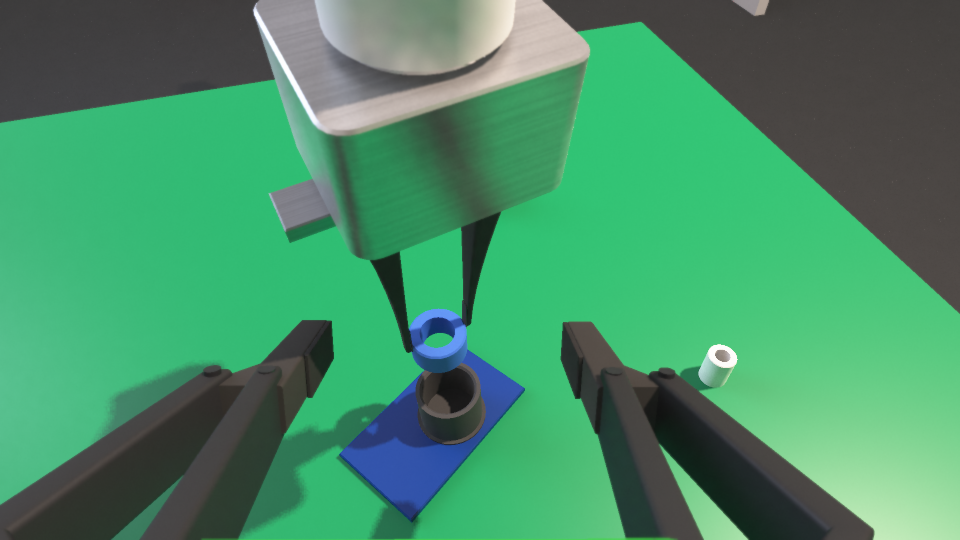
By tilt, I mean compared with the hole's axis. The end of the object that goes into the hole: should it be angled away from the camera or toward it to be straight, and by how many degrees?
Toward the camera, 5°
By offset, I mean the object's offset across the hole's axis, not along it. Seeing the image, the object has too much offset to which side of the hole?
The left
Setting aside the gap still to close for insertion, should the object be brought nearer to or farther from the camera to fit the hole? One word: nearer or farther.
nearer
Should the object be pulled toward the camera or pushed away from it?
pulled
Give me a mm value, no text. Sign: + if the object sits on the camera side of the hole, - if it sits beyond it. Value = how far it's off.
-3
